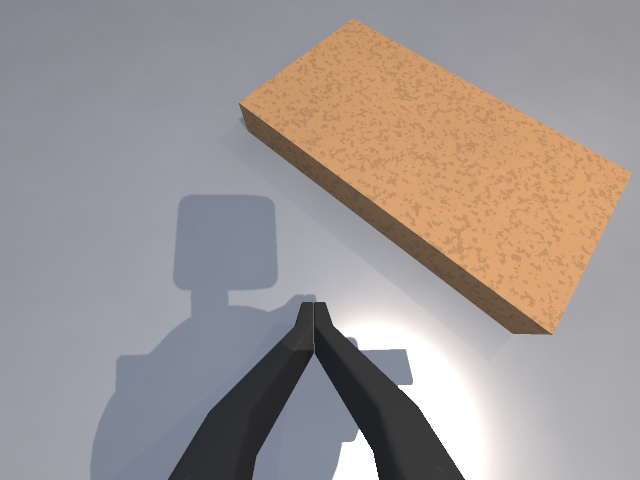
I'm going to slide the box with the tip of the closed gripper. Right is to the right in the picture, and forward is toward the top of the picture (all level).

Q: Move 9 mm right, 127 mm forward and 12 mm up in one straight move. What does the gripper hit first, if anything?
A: The box
